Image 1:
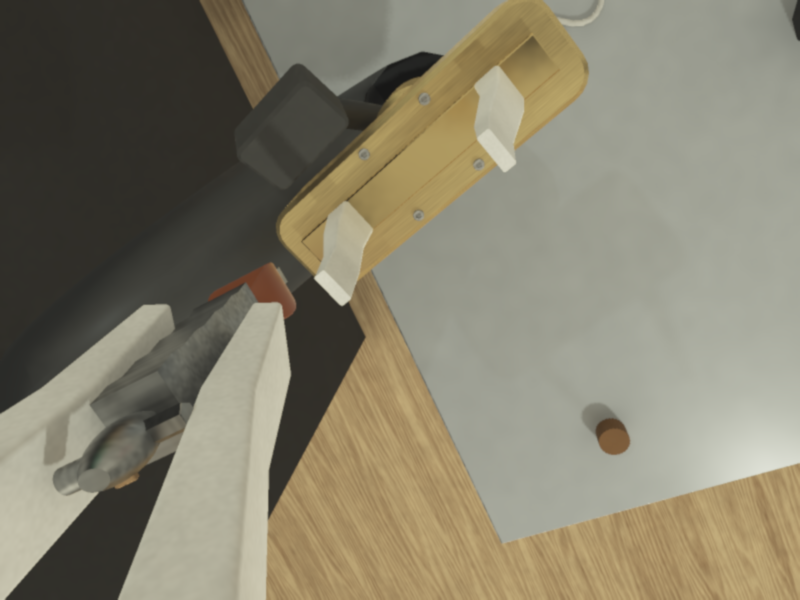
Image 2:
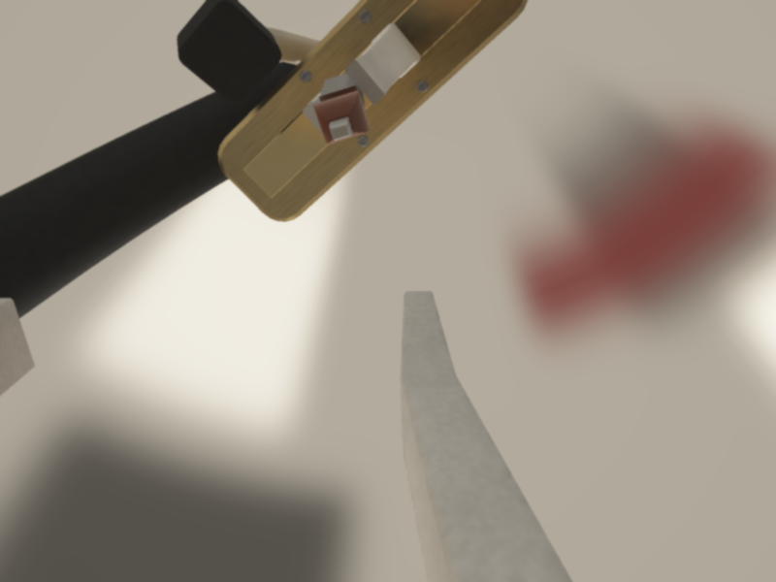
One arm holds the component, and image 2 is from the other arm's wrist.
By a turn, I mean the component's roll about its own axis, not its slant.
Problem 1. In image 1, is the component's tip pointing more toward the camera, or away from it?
Away
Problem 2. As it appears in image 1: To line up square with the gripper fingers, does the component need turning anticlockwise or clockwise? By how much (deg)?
25.8 degrees clockwise
